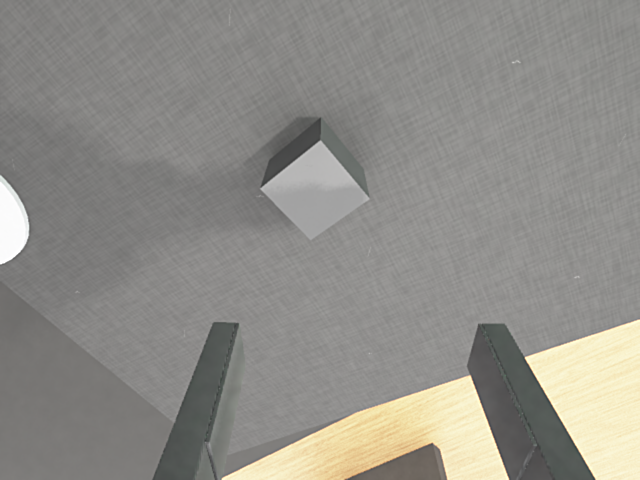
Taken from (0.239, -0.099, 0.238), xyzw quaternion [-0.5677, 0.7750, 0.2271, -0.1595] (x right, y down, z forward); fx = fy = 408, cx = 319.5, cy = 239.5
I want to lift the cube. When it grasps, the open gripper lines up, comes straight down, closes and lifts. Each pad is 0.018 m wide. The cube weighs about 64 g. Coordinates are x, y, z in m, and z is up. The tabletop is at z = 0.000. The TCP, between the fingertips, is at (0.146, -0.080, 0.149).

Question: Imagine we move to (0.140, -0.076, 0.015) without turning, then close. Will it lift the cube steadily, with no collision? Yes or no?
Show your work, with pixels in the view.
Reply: Open fingertips: (278, 183) and (397, 183)
Their height above the table: 0.015 m
Way in: a finger hits the cube at (273, 202).
Answer: No
